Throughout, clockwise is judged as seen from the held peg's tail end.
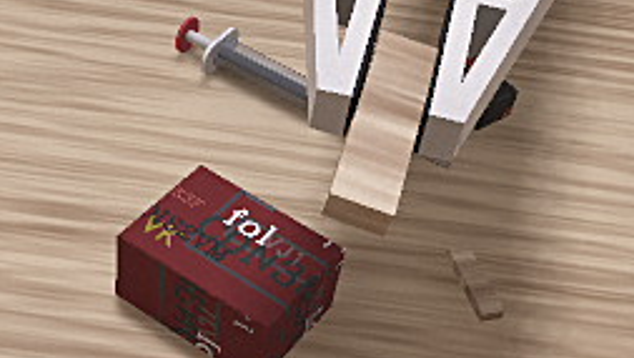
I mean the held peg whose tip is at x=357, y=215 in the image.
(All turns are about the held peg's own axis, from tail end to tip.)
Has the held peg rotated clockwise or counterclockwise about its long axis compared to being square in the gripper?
counterclockwise
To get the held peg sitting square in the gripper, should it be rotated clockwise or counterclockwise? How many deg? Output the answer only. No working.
7.1° clockwise
